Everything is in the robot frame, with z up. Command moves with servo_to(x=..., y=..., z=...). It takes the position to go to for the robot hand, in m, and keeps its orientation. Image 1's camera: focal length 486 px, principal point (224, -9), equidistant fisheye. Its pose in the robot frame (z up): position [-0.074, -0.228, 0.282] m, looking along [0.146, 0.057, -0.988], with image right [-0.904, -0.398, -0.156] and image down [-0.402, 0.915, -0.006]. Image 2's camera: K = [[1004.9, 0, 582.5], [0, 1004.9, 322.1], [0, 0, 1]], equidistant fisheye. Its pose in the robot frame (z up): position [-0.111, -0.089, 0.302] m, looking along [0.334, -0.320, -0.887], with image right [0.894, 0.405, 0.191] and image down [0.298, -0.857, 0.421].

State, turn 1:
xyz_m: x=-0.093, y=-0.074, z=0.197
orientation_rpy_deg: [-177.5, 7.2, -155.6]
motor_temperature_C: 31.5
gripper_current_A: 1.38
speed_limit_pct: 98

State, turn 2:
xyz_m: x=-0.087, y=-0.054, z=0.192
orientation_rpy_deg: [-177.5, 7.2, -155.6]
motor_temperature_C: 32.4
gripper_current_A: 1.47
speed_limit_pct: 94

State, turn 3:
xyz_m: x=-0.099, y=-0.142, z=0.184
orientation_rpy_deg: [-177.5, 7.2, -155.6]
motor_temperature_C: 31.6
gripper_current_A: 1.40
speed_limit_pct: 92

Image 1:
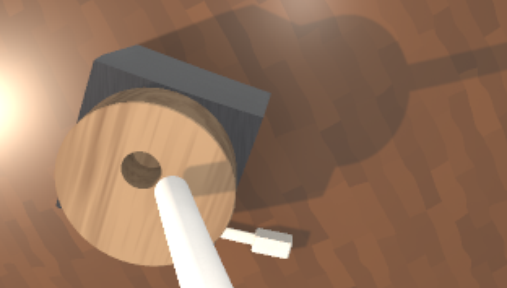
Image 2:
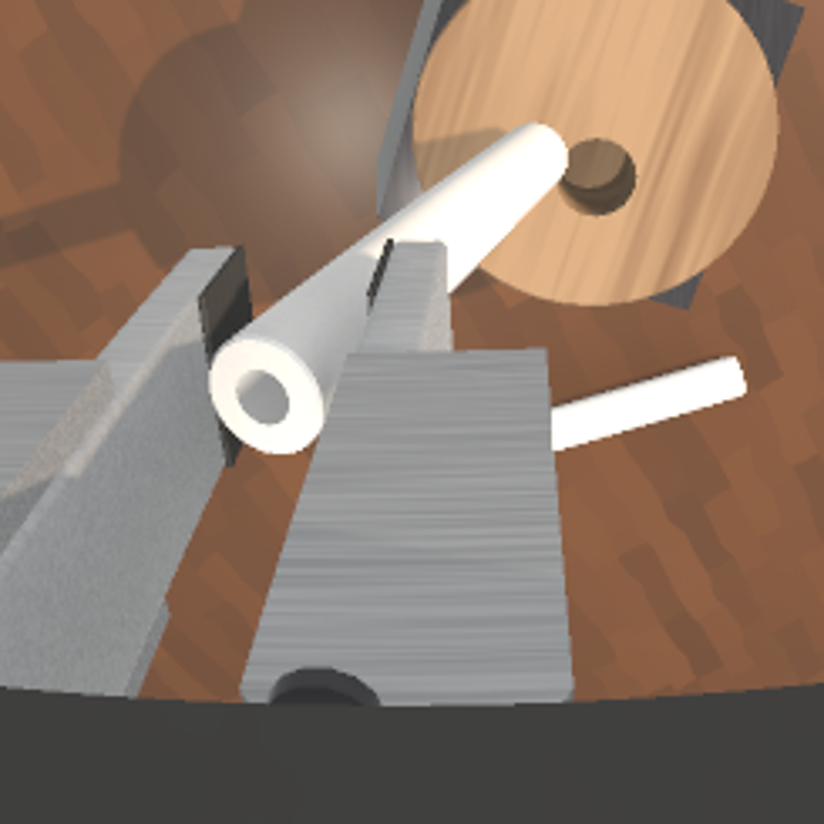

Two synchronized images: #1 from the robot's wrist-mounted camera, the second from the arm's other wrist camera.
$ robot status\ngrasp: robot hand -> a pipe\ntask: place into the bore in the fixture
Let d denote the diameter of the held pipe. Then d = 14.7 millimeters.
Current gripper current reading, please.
1.40 A

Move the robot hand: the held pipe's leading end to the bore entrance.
servo_to(x=-0.083, y=-0.142, z=0.180)

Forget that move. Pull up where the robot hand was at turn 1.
x=-0.093, y=-0.074, z=0.197
